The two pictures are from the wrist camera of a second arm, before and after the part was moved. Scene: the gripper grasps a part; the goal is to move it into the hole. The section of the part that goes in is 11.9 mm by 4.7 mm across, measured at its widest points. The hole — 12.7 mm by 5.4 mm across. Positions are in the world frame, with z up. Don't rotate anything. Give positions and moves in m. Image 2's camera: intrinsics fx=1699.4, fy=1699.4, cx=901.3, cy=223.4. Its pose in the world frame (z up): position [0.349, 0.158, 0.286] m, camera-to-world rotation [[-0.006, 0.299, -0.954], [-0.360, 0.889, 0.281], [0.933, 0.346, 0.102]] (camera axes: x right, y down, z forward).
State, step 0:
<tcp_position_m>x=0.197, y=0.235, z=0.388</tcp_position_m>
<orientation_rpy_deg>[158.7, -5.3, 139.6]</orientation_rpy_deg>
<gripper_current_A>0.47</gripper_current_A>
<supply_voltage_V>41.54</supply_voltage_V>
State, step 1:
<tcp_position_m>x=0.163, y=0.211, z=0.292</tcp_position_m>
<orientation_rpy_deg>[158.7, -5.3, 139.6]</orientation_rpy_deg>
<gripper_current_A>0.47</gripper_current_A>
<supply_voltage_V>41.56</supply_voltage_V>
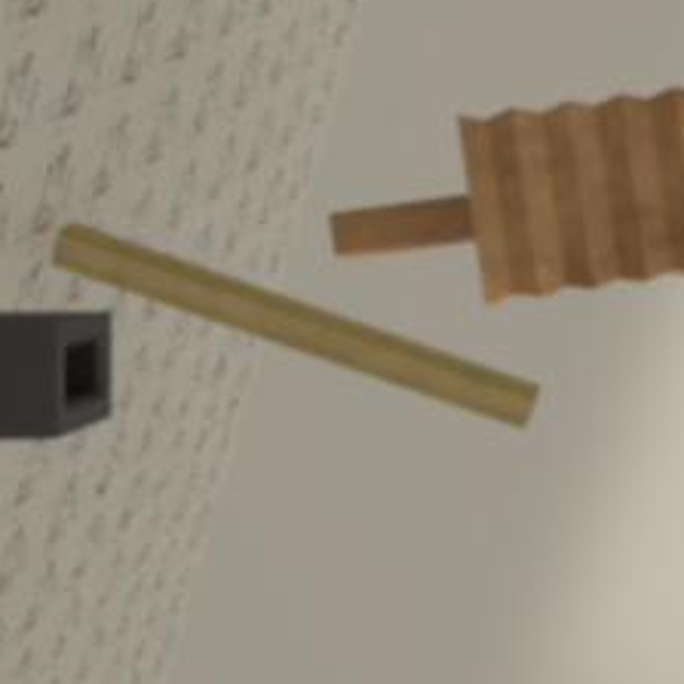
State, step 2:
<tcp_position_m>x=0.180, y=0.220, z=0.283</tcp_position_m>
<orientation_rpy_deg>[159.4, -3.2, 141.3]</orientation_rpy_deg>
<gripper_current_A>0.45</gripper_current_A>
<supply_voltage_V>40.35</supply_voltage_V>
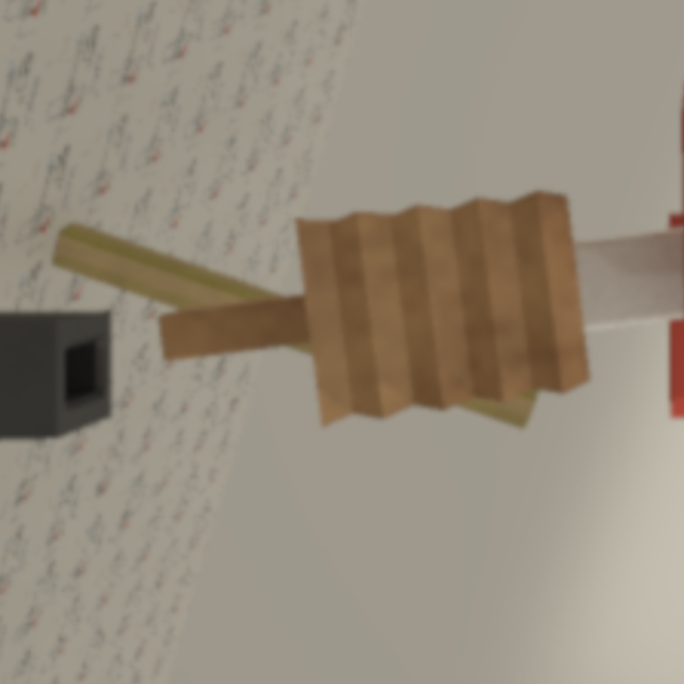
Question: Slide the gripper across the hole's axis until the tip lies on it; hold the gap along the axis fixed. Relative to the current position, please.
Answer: x=-0.002, y=0.004, z=0.001
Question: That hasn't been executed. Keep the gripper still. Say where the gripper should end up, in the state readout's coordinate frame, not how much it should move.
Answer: x=0.180, y=0.220, z=0.283
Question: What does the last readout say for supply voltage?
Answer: 40.35 V
